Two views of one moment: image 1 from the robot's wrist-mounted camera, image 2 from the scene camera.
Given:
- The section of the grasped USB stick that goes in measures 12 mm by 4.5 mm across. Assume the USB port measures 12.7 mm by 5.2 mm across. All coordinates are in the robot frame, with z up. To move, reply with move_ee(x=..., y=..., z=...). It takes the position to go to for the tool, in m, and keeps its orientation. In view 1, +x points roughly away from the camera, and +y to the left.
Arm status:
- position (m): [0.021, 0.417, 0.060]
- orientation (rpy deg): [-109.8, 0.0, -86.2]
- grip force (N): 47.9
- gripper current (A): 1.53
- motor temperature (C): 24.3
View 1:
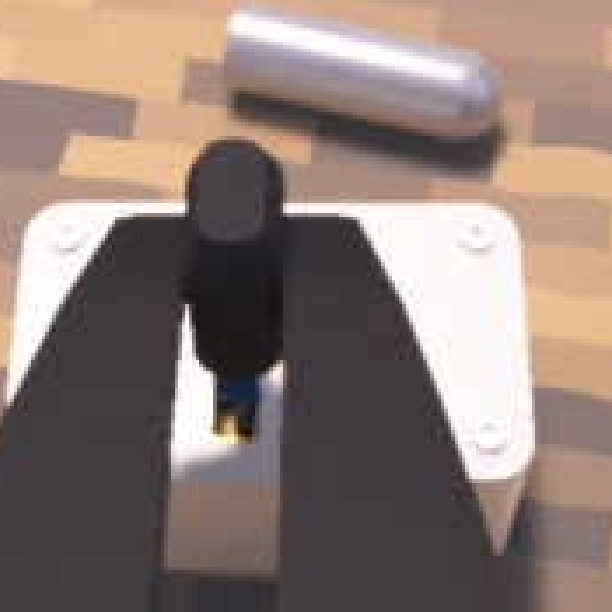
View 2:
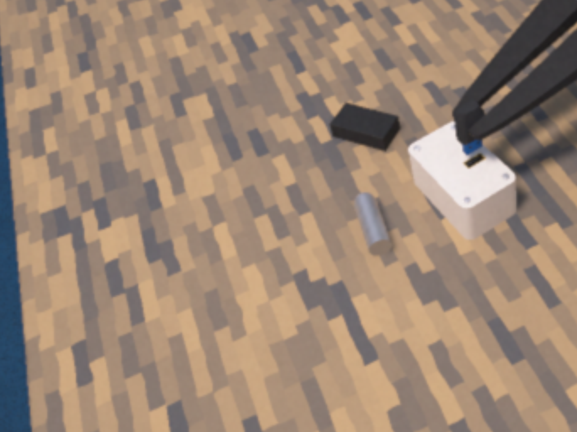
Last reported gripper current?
1.53 A
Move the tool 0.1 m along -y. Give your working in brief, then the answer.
Now at [0.021, 0.417, 0.060]
Move by [0.000, -0.100, 0.000]
x: 0.021 + 0.000 = 0.021
y: 0.417 - 0.100 = 0.317
z: 0.060 + 0.000 = 0.060
Answer: move_ee(x=0.021, y=0.317, z=0.060)
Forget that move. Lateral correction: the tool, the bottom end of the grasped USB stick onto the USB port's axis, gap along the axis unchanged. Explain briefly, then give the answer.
Now at [0.021, 0.417, 0.060]
Move by [0.000, 0.002, 0.000]
x: 0.021 + 0.000 = 0.021
y: 0.417 + 0.002 = 0.419
z: 0.060 + 0.000 = 0.060
Answer: move_ee(x=0.021, y=0.419, z=0.060)
